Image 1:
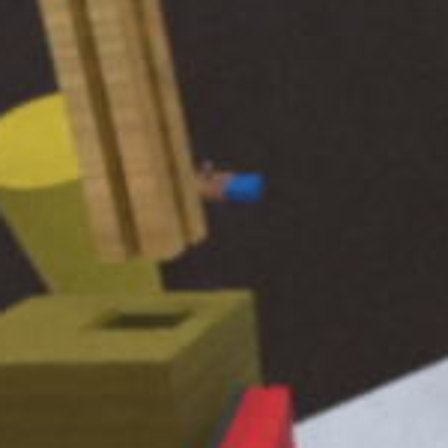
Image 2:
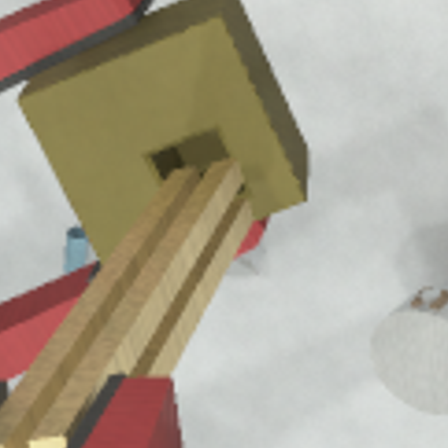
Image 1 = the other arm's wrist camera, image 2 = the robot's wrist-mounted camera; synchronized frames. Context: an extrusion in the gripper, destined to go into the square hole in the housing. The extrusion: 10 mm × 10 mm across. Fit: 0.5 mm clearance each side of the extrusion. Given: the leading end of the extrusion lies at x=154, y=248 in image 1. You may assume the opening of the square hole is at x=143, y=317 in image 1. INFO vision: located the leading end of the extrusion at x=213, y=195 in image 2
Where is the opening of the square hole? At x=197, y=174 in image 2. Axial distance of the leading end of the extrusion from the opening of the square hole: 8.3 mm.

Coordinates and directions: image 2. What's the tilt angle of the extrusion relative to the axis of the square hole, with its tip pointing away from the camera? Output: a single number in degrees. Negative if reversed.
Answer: 0

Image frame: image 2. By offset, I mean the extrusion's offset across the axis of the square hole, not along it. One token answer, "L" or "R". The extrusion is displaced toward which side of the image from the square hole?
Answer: R

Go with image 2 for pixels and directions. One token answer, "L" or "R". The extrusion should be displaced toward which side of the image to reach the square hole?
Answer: L

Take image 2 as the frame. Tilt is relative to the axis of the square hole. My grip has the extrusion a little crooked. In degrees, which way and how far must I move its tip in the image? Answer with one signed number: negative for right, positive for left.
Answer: 7°

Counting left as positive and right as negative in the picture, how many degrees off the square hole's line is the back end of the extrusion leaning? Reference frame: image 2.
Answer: 7°

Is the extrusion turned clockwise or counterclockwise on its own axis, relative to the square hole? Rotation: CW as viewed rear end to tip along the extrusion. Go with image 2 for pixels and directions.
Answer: Clockwise

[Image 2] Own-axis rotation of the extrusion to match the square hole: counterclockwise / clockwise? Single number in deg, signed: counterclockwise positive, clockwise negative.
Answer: 9
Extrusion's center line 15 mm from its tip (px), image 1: x=129, y=134
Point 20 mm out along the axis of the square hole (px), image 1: x=125, y=160
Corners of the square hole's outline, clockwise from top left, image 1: x=85, y=329, x=118, y=307, x=198, y=305, x=170, y=327
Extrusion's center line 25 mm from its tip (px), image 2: x=178, y=251
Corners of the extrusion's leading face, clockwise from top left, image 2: x=172, y=170, x=237, y=157, x=253, y=220, x=190, y=232
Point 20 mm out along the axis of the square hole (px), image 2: x=186, y=220
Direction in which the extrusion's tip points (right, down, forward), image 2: [0.10, -0.34, 0.94]
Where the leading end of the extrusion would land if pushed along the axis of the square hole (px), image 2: x=217, y=177
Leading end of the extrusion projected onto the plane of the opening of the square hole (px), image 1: x=161, y=311

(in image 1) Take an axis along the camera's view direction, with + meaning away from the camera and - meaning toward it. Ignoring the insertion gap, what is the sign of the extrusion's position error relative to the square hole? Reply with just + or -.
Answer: +

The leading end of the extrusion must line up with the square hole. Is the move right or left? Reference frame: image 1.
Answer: Left
